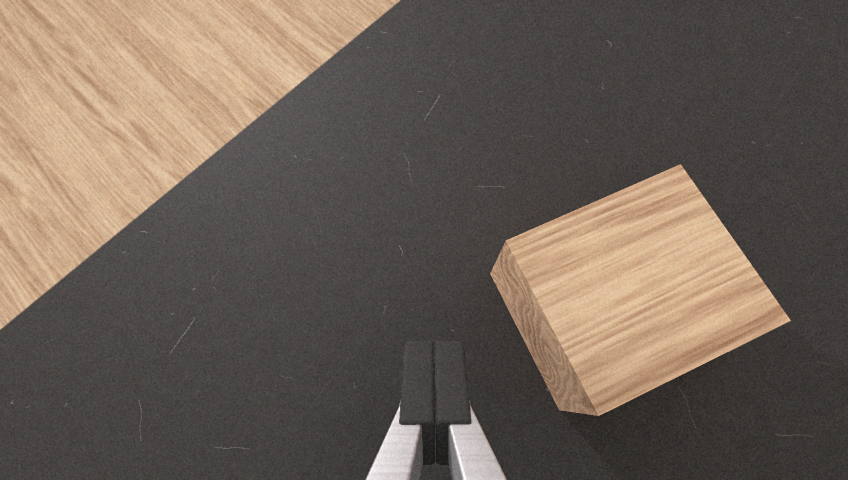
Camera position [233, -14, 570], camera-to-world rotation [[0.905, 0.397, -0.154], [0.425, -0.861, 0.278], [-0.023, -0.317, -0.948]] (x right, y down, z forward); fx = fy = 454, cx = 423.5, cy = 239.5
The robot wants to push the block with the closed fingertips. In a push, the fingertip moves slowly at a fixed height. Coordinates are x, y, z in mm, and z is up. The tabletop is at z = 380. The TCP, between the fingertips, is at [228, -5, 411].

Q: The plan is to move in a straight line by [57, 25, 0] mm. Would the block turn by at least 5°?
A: Yes

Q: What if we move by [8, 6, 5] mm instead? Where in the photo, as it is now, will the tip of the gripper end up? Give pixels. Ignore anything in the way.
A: [464, 353]

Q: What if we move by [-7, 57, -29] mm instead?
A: [474, 236]

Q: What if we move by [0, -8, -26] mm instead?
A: [425, 385]
